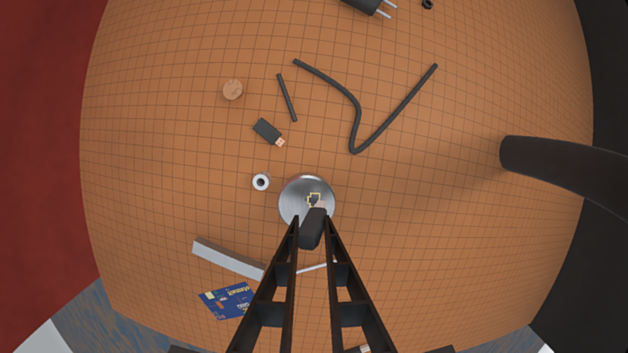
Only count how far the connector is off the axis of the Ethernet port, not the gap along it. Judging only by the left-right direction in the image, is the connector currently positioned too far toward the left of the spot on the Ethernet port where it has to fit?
No

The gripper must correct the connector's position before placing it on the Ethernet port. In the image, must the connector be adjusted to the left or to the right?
To the left

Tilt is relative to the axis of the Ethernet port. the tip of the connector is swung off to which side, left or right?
right

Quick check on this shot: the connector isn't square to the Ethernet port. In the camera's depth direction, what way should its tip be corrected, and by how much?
Away from the camera, 7°

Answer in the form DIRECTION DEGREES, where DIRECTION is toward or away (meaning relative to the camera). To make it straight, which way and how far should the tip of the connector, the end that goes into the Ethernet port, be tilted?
away 7

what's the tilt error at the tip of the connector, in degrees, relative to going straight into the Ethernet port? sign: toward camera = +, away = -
+7°
